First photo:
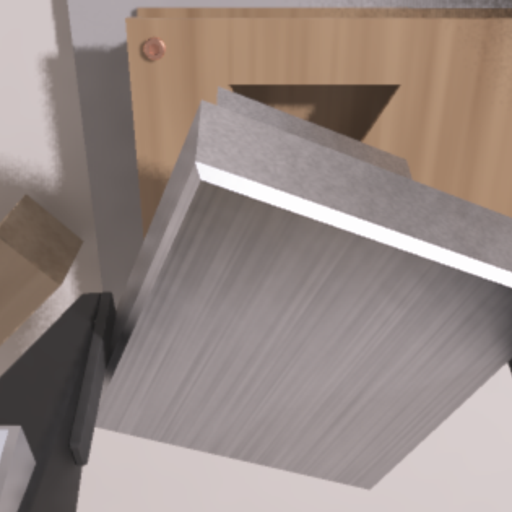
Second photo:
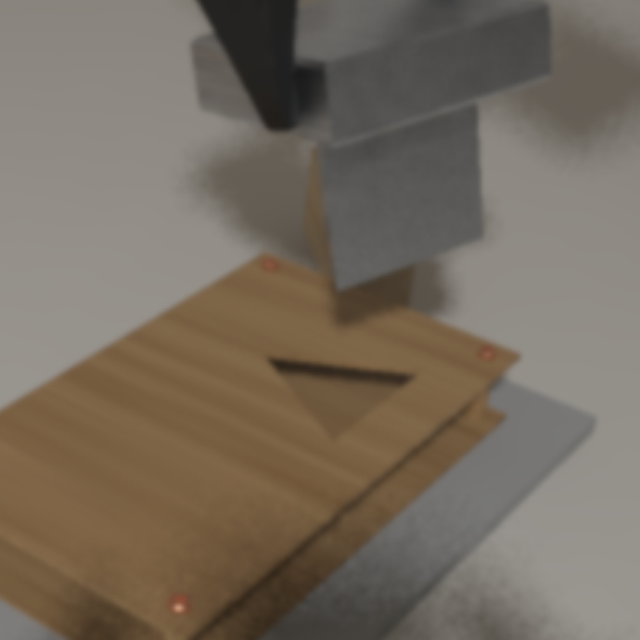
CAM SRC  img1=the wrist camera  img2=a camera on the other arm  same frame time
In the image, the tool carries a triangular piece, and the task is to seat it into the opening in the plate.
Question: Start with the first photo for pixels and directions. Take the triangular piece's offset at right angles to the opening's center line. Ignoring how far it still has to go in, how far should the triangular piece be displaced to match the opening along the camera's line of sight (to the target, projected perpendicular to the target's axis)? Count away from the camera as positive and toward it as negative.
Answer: +3 mm
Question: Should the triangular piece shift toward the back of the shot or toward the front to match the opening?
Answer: Toward the back
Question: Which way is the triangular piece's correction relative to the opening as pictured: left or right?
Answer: Right
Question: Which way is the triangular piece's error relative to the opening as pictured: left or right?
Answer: Left
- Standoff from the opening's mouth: 0.029 m
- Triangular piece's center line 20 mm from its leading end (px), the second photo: (372, 152)
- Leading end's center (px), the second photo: (381, 252)
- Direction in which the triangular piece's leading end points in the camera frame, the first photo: [0.00, -0.70, 0.71]
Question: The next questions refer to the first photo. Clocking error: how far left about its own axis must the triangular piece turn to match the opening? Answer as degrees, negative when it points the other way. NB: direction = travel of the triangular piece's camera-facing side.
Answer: +23
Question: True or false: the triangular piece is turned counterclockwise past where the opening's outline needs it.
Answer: False
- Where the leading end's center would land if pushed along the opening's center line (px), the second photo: (362, 376)
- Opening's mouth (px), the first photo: (311, 133)
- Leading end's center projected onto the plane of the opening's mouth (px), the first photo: (283, 125)
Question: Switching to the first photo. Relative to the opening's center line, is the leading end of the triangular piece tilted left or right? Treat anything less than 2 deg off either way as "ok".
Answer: Right
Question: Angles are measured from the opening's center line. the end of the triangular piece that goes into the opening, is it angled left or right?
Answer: right
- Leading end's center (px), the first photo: (290, 171)
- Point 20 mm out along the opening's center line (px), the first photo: (320, 164)
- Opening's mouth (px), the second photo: (339, 385)
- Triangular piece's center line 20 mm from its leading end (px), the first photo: (295, 246)
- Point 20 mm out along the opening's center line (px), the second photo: (351, 301)
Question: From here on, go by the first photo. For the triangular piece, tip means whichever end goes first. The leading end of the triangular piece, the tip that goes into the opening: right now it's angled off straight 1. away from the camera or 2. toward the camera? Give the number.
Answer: 2
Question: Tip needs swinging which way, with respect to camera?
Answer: Away from the camera.
